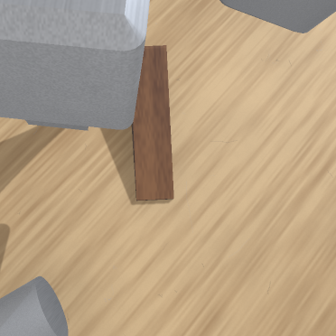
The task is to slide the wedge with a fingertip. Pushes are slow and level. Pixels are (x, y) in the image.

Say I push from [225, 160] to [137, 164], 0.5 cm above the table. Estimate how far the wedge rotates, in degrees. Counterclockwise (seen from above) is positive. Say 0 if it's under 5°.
-26
